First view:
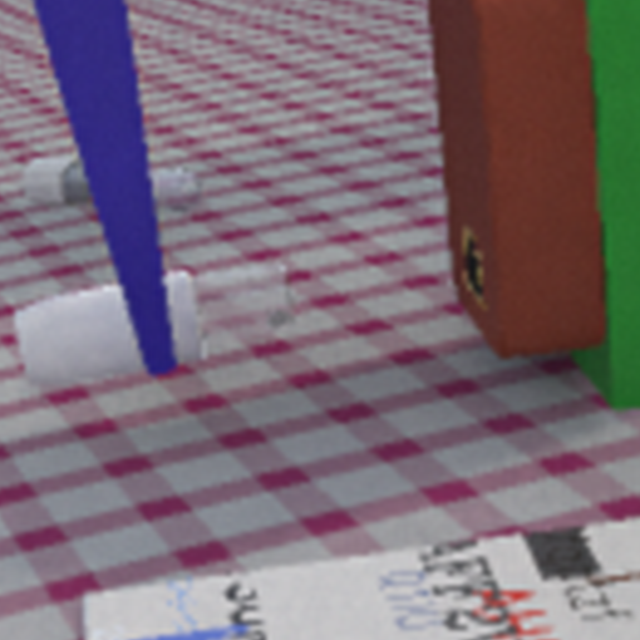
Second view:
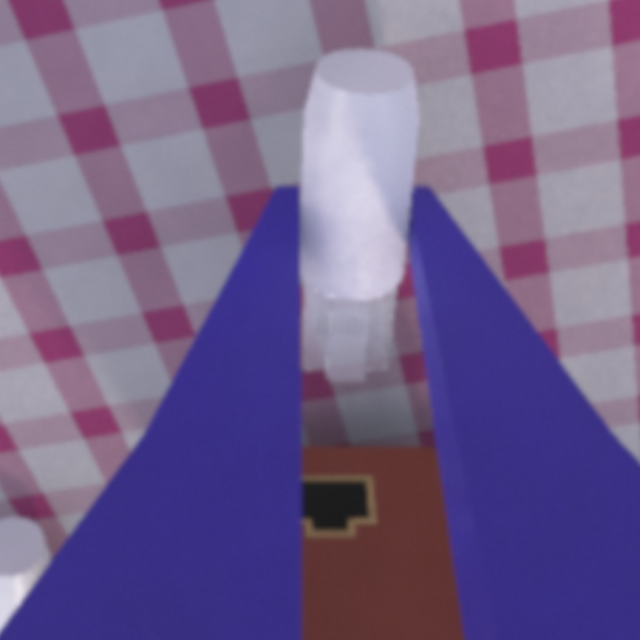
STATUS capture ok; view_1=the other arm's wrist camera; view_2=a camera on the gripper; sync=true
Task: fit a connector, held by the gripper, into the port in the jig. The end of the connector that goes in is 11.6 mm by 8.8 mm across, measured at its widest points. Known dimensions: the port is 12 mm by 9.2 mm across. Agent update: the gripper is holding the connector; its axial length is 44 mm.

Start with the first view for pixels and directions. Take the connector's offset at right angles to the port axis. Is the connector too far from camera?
Yes

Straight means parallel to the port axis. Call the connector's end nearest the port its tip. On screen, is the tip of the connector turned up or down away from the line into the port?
up

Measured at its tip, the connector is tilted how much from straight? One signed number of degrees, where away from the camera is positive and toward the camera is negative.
-2°

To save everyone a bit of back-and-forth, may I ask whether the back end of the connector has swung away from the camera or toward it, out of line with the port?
Away
